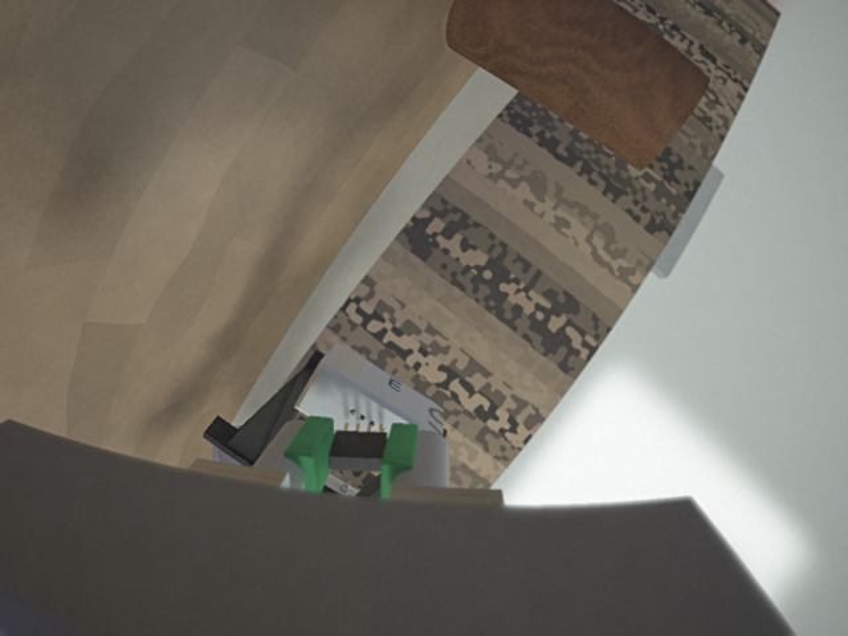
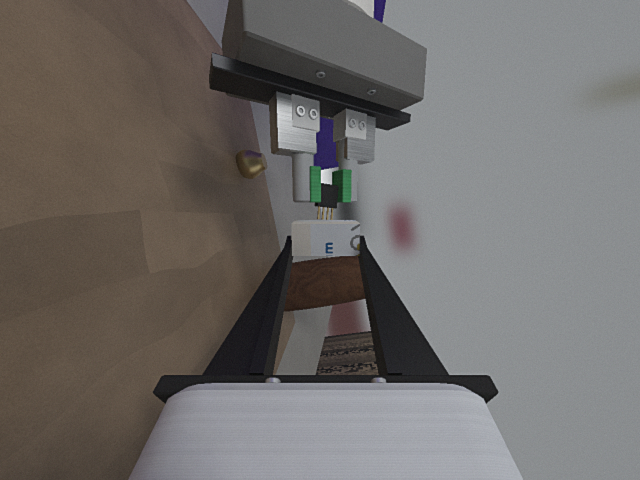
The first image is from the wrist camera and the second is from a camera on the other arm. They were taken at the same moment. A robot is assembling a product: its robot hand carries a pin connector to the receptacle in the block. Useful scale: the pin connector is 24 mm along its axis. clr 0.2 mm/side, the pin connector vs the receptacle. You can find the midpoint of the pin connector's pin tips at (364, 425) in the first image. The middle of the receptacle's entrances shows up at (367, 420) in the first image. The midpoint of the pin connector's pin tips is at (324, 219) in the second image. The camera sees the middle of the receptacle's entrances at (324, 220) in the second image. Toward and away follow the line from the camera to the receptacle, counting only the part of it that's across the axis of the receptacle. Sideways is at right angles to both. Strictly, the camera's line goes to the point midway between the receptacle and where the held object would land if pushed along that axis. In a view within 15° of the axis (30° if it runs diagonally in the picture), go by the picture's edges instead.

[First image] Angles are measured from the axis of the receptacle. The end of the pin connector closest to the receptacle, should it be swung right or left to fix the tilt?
It should be swung right.
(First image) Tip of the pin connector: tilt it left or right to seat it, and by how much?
Right by 5°
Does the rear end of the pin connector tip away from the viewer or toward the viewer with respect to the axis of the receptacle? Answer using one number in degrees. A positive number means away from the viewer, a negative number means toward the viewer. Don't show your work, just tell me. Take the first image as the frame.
-3
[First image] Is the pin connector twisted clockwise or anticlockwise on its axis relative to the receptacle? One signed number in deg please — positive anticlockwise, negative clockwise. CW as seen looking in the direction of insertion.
31
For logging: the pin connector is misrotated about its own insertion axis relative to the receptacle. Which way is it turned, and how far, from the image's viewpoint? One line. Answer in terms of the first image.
counterclockwise 31 degrees
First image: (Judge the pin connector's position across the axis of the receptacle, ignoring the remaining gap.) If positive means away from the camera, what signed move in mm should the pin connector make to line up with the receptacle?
-2 mm
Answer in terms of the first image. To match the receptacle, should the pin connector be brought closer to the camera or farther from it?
Closer
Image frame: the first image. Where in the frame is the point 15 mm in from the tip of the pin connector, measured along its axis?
(360, 448)
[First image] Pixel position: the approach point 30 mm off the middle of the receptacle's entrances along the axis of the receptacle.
(346, 472)
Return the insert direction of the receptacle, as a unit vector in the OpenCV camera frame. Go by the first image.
[0.05, -0.22, 0.97]
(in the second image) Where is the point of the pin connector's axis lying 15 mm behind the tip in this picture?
(326, 197)
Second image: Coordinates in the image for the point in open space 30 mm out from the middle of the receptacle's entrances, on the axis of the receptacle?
(324, 175)
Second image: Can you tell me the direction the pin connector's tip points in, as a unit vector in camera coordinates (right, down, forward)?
[-0.08, 0.99, 0.11]
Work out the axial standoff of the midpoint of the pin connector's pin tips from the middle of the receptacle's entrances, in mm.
1 mm
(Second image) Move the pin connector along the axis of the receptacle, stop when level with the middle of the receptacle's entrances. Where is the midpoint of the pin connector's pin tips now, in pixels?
(324, 220)
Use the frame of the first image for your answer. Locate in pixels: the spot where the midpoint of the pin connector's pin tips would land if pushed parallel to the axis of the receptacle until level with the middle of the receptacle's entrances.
(364, 424)
